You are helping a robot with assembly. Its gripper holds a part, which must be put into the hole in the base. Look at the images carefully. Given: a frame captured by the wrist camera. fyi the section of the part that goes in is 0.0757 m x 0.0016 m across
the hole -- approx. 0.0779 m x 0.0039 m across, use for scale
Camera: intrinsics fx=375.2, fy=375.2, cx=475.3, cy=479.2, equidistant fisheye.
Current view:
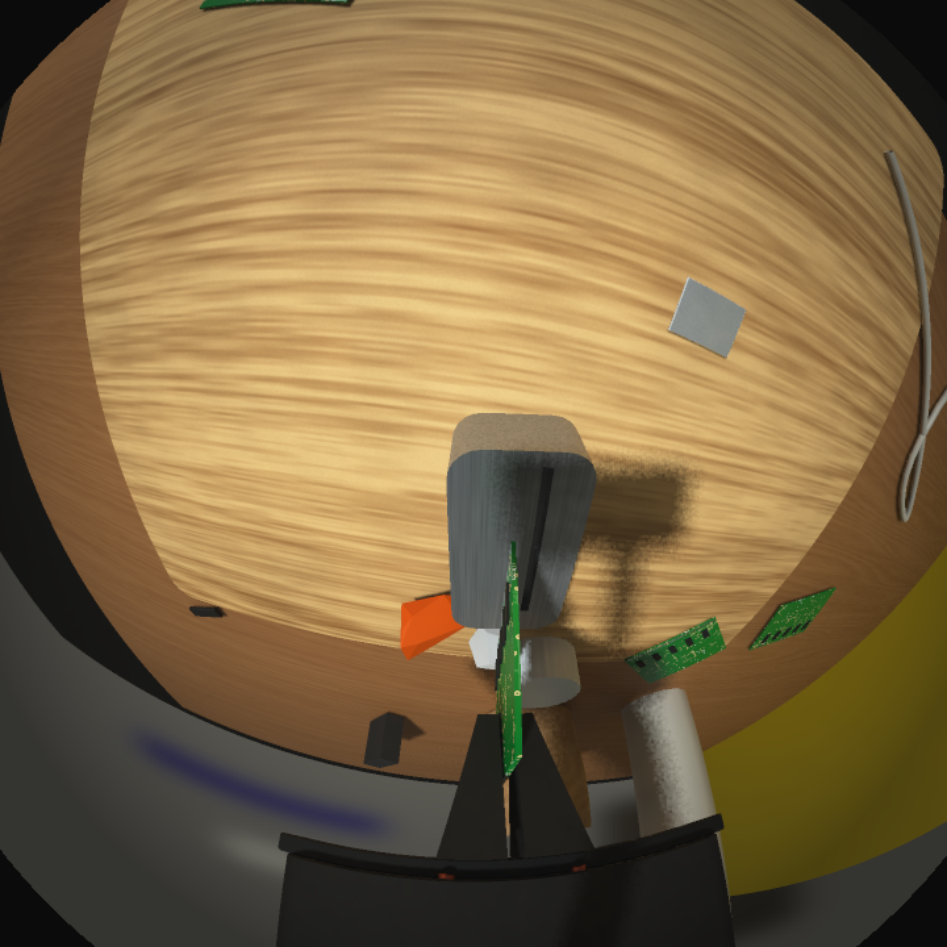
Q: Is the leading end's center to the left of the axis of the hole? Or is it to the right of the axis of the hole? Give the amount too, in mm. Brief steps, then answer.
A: Leading end at [504, 606], hole at [535, 552]
Gap along the axis ≈ 11.5 mm
Pushed straight in, it lands at [503, 584]
Its miss has a component of 33.9 px left
Scale that way ≈ 2.48 px/mm
Offset = 33.9 / 2.48 = 13.7 mm
So: left, 13.7 mm

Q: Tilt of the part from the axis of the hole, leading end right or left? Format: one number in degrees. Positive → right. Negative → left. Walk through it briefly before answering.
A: Leading end at [504, 606]
50 mm back along its center line: [504, 726]
If it were straight, that would be at [509, 725]
The difference has a component of 4.7 px left
At about 3.09 px/mm, that's 4.7 / 3.09 = 1.5 mm
Its rear end leans asin(1.5 / 50) = 2° that way, so its leading end points right
So: 2

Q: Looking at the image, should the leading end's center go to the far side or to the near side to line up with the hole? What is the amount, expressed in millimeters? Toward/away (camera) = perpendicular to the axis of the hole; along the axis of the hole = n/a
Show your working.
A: Leading end at [504, 606], hole at [535, 552]
Gap along the axis ≈ 11.5 mm
Pushed straight in, it lands at [503, 584]
Its miss has a component of 29.2 px to the far side
Scale that way ≈ 1.63 px/mm
Offset = 29.2 / 1.63 = 17.9 mm
So: near side, 17.9 mm

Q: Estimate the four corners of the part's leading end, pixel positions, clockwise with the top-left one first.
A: [510, 544], [515, 544], [500, 648], [497, 648]

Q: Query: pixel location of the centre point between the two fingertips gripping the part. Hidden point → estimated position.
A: [503, 720]

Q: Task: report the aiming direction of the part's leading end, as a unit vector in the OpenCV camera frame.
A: [0.04, -0.59, 0.81]

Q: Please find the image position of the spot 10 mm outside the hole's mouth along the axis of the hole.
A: [537, 571]

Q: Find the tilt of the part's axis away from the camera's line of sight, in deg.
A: 55°

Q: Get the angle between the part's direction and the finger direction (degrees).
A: 4°
